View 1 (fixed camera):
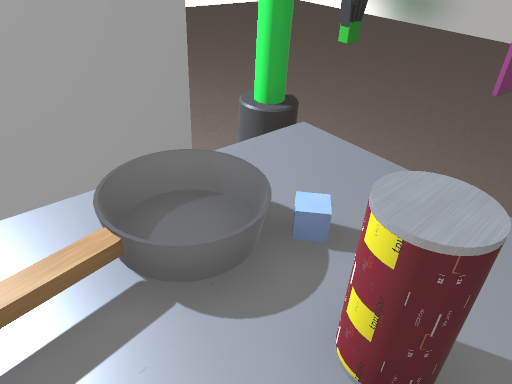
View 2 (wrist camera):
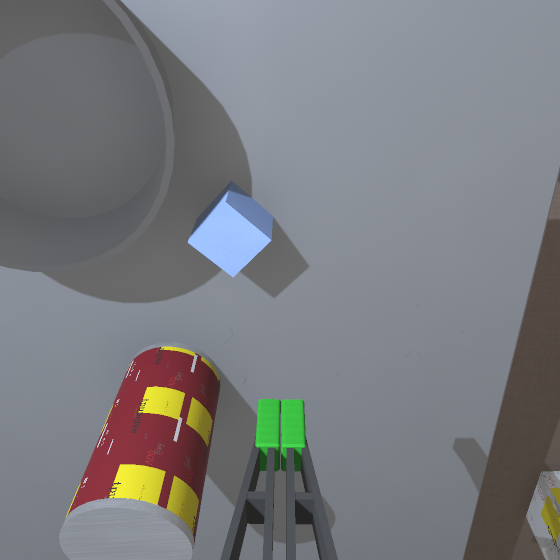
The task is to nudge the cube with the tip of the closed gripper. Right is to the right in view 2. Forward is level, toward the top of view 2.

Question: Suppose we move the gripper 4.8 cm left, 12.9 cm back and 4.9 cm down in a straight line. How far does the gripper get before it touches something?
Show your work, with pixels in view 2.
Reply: Path of the gripper's tip: [281, 411] to [185, 520]
Height above the table: 16.3 cm to 11.4 cm
After 13.4 cm, a finger hits the can at [177, 528].
Answer: About 13.4 cm
